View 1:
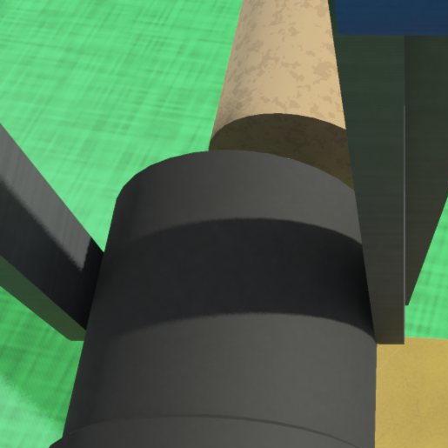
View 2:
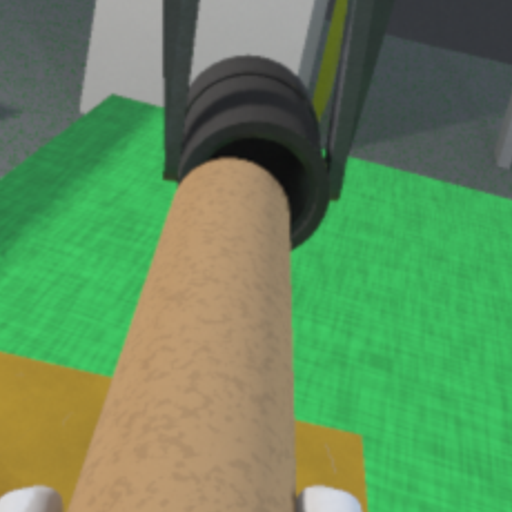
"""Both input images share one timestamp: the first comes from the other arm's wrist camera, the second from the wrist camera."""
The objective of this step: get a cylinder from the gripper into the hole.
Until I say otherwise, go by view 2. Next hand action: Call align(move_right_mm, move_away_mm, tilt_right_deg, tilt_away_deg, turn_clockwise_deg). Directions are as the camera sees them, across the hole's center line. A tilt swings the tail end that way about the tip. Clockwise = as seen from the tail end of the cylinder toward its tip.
align(6.2, 0.3, 4, 5, 0)
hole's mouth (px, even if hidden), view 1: [250, 231]
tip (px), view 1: [297, 168]
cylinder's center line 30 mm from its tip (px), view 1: [321, 27]
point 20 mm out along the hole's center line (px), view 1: [262, 129]
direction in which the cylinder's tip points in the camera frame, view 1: [-0.07, 0.88, -0.47]
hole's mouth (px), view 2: [253, 192]
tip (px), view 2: [230, 215]
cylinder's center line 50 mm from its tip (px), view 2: [214, 318]
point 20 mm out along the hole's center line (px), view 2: [257, 229]
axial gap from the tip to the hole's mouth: 12.6 mm
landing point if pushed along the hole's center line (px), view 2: [229, 192]
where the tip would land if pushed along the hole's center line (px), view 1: [291, 234]
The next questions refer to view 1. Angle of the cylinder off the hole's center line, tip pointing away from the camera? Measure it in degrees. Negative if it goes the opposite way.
4.8
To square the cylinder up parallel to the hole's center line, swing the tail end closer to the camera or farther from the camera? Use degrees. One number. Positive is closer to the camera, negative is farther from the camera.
-4.8
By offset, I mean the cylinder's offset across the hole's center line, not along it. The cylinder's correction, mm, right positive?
-6.2 mm
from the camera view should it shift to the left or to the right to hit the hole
to the left
